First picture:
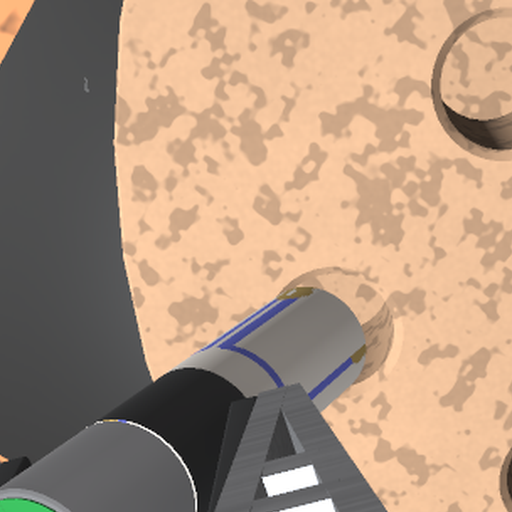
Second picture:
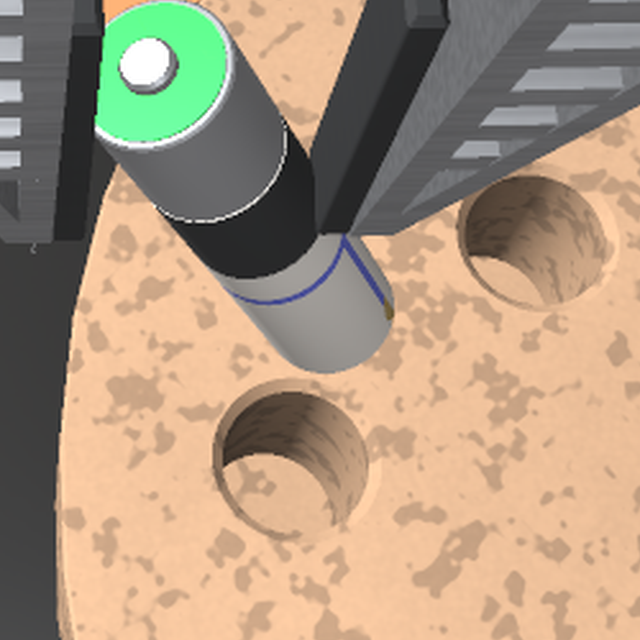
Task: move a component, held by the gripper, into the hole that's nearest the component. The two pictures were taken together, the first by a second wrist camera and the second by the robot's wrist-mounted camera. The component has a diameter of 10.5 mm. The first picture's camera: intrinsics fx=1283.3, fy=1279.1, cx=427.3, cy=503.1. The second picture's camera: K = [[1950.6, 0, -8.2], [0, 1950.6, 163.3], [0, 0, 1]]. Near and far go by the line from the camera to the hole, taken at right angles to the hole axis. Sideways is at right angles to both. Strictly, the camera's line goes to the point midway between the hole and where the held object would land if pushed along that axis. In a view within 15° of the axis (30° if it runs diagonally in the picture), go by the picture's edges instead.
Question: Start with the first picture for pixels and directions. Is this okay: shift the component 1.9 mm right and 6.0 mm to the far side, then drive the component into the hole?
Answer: Not yet. Tilt the component's tail end 21.9 degrees right and 5.4 degrees to the near side, pivoting on its tip. Then make that move, and slide it straight in.
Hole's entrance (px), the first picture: (334, 334)
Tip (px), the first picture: (315, 340)
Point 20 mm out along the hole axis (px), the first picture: (331, 395)
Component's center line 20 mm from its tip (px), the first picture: (212, 422)
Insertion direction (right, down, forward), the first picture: [-0.05, -0.42, 0.91]
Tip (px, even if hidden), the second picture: (330, 312)
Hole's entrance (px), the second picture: (296, 459)
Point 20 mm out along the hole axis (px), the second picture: (329, 395)
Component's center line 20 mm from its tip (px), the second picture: (260, 218)
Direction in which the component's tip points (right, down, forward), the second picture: [0.39, 0.40, 0.83]
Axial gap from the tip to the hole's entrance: 22.0 mm
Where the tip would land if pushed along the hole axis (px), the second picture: (294, 391)
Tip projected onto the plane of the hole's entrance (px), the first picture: (321, 279)

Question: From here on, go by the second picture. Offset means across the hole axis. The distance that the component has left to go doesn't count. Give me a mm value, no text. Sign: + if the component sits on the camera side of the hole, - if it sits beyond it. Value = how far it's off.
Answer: -5.7
